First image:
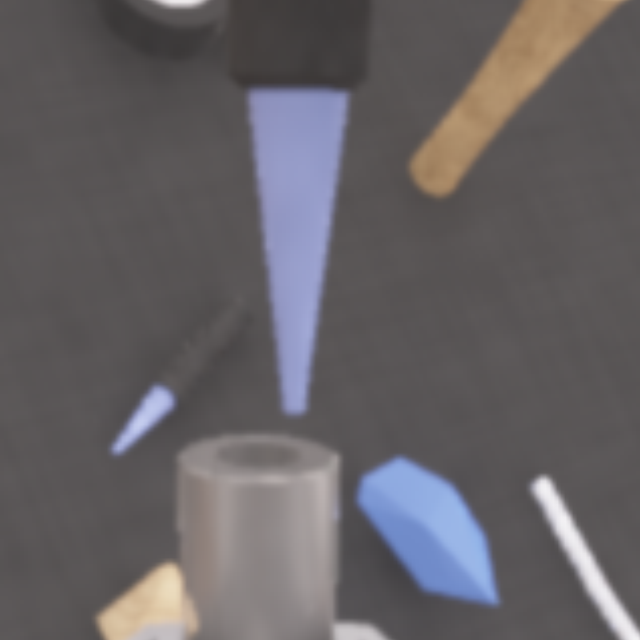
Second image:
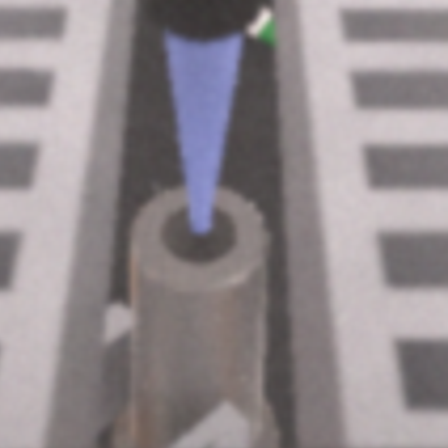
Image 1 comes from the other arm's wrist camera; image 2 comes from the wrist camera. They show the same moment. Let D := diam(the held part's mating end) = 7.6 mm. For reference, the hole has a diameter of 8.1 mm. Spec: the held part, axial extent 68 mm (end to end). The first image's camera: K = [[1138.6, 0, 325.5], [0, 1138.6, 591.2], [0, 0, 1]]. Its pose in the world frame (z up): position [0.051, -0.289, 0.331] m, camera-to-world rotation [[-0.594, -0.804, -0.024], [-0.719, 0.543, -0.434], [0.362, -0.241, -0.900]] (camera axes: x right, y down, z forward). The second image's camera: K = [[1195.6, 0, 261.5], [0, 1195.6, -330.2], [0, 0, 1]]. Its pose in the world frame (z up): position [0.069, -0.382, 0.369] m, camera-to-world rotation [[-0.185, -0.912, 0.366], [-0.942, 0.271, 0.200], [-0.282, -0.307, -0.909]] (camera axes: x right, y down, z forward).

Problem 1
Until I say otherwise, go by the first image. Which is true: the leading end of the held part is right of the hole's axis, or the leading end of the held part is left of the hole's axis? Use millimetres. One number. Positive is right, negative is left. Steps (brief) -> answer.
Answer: Tip at [293, 411], hole at [259, 455]
Gap along the axis ≈ 4.7 mm
Pushed straight in, it lands at [293, 464]
Its miss has a component of 34.1 px right
Scale that way ≈ 11.32 px/mm
Offset = 34.1 / 11.32 = 3.0 mm
Final answer: 3.0
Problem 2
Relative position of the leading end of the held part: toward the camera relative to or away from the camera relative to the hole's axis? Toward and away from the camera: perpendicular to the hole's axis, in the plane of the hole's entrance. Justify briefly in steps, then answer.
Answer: The first image: tip at [293, 411], hole at [259, 455]
The second image: tip at [200, 227], hole at [199, 233]
Let g be the gap along the axis, d the offset away from the first image's camera, and s the offset to the right in the first image
s ≈ 3.0 mm
In the first image it looks 3.8 mm out along the axis: 0.96 g + 0.27 d = 3.8
In the second image it looks 0.1 mm across the axis (right is positive): 0.73 d + 0.69 s = 0.1
Solving: g = 4.7 mm, d = -2.7 mm
Final answer: toward
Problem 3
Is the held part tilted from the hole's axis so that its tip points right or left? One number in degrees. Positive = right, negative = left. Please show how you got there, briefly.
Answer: Tip at [293, 411]
30 mm back along its center line: [299, 20]
If it were straight, that would be at [299, 20]
The difference has a component of 0.0 px right
At about 13.24 px/mm, that's 0.0 / 13.24 = 0.0 mm
Its tail end leans asin(0.0 / 30) = 0° that way
Final answer: 0
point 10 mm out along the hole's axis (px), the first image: [259, 342]
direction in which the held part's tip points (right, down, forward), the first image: [-0.03, 0.92, 0.39]
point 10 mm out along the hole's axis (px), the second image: [200, 155]
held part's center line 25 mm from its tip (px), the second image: [204, 14]
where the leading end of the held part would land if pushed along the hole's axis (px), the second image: [199, 264]
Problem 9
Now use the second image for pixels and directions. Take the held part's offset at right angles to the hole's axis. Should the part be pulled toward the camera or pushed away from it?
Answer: pushed
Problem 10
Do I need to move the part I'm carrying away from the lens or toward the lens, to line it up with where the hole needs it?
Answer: I need to move it away from the lens.
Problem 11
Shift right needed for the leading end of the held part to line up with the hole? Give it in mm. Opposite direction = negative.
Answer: -0.1
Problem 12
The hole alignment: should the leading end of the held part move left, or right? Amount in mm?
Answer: left, 0.1 mm
